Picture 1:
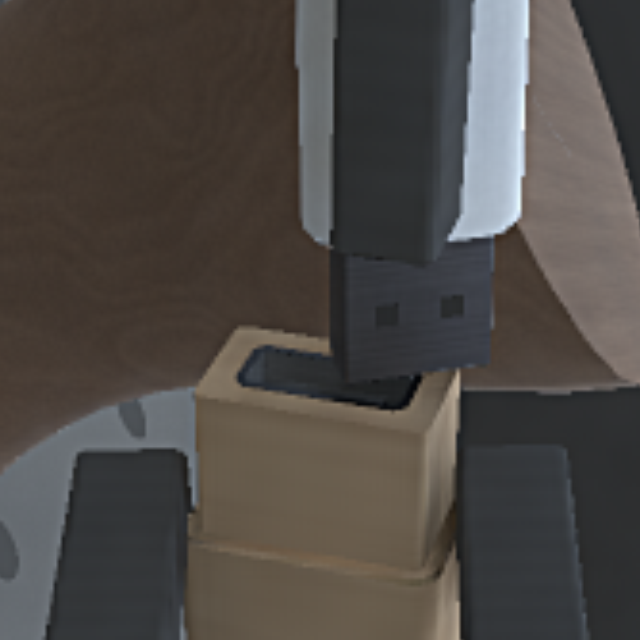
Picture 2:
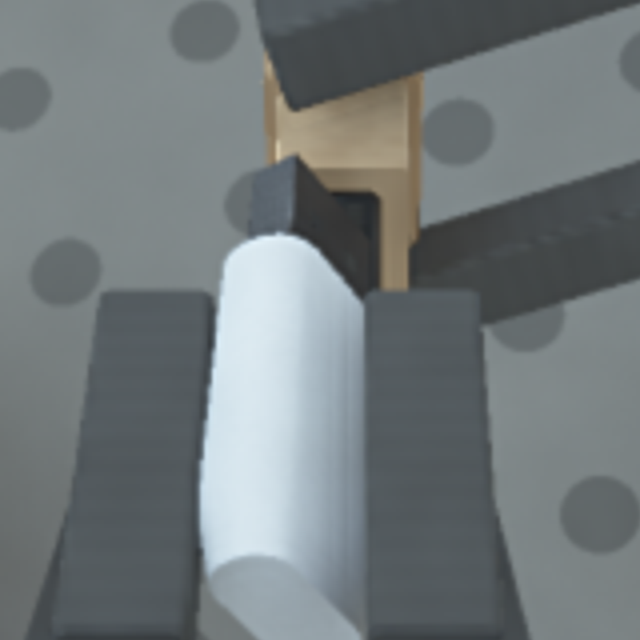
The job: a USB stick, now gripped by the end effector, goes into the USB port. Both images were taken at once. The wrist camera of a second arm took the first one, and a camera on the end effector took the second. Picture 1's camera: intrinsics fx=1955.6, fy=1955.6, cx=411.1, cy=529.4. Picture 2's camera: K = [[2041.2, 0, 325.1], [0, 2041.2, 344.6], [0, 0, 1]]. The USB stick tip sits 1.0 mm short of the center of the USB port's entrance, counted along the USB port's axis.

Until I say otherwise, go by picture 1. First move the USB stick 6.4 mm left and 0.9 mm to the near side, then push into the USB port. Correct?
Not yet. Tilt the USB stick's tail end 2° to the near side, pivoting on its tip. Turn it 32° clockwise, as seen from its tail end. Then make that move, and push it straight in.
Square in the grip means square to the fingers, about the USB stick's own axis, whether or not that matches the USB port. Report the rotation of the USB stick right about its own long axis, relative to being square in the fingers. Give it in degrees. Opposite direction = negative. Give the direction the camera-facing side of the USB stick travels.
+32
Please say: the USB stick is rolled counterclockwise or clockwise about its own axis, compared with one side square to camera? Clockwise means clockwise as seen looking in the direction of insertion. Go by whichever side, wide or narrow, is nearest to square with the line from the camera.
Counterclockwise
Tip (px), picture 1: (410, 363)
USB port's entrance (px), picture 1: (329, 377)
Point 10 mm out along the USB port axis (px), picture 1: (330, 264)
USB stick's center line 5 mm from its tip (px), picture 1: (410, 306)
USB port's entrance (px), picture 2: (343, 253)
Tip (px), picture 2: (313, 207)
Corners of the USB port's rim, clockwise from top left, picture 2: (312, 196), (373, 196), (373, 307), (315, 307)
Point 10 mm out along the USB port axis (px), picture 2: (343, 329)
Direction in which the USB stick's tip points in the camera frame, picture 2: [0.04, -0.70, 0.72]
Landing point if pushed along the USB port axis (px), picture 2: (313, 200)
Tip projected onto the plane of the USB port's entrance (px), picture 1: (410, 373)
